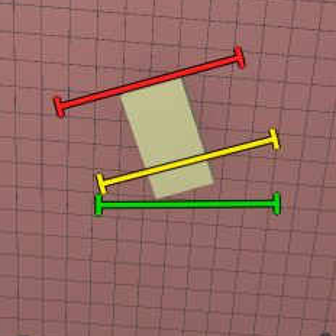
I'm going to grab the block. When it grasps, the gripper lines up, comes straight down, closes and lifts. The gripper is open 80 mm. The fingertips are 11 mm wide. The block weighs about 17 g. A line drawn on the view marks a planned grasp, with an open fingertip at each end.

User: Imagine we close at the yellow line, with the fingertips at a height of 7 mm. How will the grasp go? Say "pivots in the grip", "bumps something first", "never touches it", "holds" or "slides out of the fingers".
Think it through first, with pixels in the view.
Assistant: Open fingertips: (101, 184) and (274, 138)
Way in: clear.
The fingers overlap it by 9 mm from their tips.
Width at the pads: 26 mm
Once gripped, the pads press on it head-on.
Weight: about 17 g
Center of mass: (169, 135), 14 mm horizontally from the middle of where it's gripped
The pads can hold that.
Answer: holds
